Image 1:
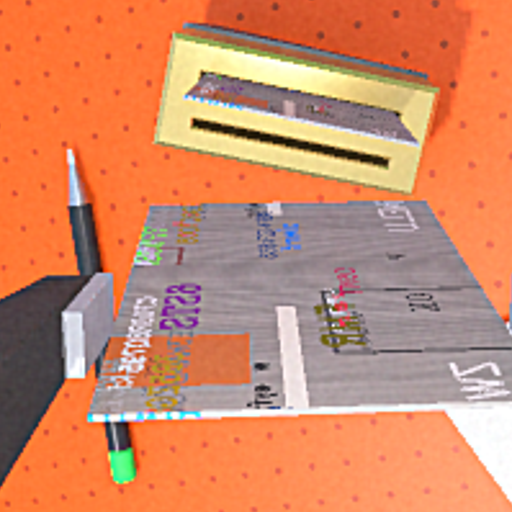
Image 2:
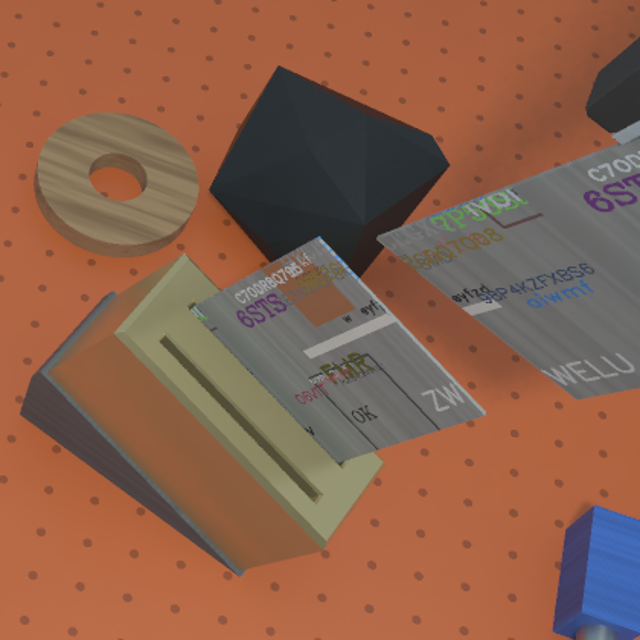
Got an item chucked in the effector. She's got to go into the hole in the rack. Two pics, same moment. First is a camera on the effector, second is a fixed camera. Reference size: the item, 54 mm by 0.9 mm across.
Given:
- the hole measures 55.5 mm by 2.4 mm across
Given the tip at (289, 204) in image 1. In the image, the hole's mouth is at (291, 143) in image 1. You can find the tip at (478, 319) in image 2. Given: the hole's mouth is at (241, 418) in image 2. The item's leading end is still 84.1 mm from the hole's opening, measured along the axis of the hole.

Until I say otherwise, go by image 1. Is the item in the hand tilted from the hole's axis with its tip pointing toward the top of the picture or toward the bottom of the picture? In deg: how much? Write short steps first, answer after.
Tip at (289, 204)
50 mm back along its center line: (305, 297)
If it were straight, that would be at (288, 273)
The difference has a component of 24.0 px toward the bottom of the picture
At about 6.47 px/mm, that's 24.0 / 6.47 = 3.7 mm
Its back end leans asin(3.7 / 50) = 4° that way, so its tip points toward the top of the picture
Answer: 4 degrees up
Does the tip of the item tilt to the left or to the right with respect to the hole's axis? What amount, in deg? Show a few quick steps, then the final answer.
Tip at (289, 204)
50 mm back along its center line: (305, 297)
If it were straight, that would be at (288, 273)
The difference has a component of 16.8 px to the right
At about 6.73 px/mm, that's 16.8 / 6.73 = 2.5 mm
Its back end leans asin(2.5 / 50) = 3° that way, so its tip points to the left
Answer: 3 degrees left
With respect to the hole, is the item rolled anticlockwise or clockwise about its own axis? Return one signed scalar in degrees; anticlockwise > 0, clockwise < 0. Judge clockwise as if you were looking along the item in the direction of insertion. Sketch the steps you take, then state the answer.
Across its tip, its midline runs from (157, 206) to (418, 202)
Matched to the hole, that would run from (159, 180) to (414, 227)
So it's rolled about 12° anticlockwise
Answer: 12
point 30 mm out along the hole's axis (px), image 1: (291, 161)
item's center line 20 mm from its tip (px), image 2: (555, 298)
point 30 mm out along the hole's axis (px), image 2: (313, 389)
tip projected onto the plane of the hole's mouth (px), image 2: (240, 416)
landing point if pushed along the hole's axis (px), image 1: (290, 141)
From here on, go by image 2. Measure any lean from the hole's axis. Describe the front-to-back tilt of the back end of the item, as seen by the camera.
Leaning toward the camera
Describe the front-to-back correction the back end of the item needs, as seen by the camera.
Leaning away from the camera
